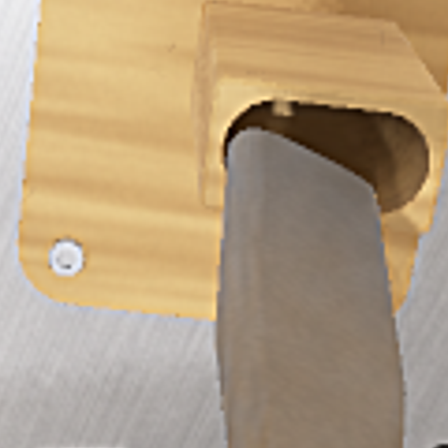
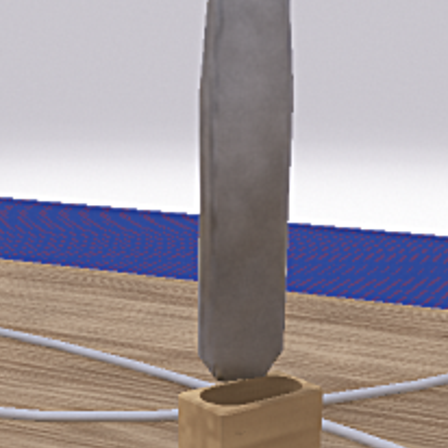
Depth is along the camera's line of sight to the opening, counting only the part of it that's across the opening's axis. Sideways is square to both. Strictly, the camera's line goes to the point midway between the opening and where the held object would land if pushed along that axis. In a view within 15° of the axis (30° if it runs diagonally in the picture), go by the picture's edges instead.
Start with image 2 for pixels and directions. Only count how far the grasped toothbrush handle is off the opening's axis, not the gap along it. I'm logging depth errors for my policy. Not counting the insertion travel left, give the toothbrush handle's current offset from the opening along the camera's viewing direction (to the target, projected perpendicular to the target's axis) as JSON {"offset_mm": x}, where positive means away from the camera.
{"offset_mm": -2}
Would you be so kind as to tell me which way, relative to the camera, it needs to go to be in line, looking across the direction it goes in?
Away from the camera
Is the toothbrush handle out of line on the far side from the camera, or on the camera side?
On the camera side, 2 mm.
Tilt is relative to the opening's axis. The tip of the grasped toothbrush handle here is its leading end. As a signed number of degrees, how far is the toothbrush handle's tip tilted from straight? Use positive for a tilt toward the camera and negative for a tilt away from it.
-5°
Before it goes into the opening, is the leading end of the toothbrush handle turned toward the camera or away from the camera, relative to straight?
away
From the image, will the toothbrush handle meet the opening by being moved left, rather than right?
No
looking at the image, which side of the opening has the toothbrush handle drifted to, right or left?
left
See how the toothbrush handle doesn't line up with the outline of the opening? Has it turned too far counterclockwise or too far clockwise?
clockwise
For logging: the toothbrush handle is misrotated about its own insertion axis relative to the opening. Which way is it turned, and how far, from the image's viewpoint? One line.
clockwise 19 degrees
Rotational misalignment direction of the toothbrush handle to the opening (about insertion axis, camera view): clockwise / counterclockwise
clockwise
